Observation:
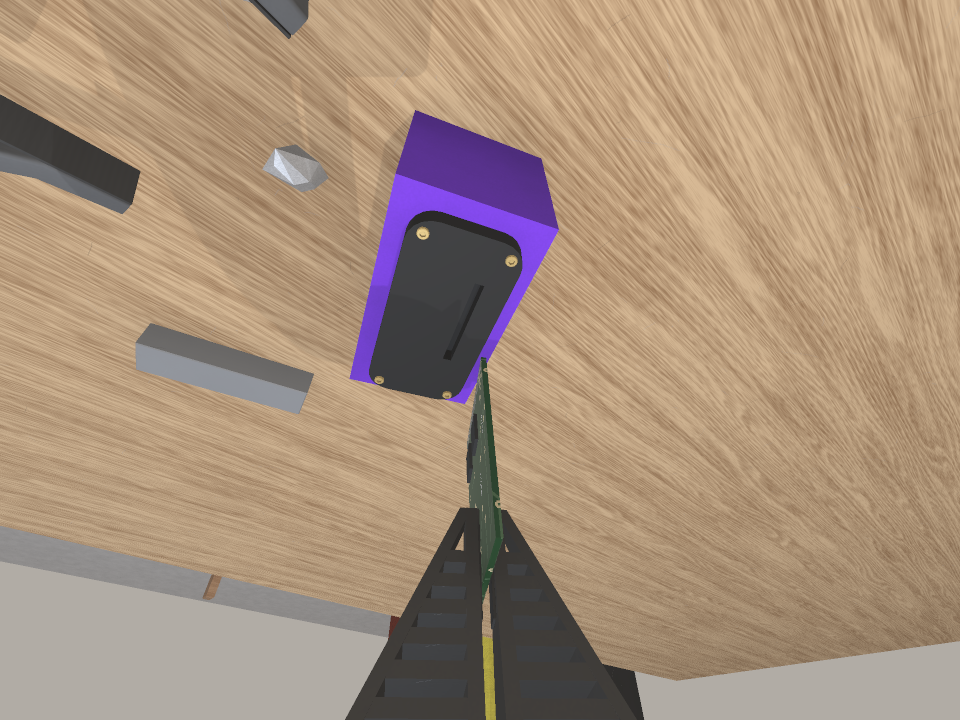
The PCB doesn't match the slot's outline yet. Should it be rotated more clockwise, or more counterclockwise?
It should be rotated more clockwise.

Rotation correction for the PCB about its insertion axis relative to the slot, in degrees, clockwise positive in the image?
+12.6

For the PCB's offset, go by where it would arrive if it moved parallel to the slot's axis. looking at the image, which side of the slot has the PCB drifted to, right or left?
right

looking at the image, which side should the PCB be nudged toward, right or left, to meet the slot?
left

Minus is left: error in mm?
5.6 mm

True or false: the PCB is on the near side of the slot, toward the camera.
True

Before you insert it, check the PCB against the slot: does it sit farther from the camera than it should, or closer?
Closer

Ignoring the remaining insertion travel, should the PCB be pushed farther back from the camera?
Yes.

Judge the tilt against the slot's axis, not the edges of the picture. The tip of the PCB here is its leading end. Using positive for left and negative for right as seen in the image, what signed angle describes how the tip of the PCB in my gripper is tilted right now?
2.7°

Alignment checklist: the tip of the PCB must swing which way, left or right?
right

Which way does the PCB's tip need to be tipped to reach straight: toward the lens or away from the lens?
Toward the lens, by 5.4°.

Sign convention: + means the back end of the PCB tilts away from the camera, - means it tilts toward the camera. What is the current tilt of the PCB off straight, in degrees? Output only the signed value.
-5.4
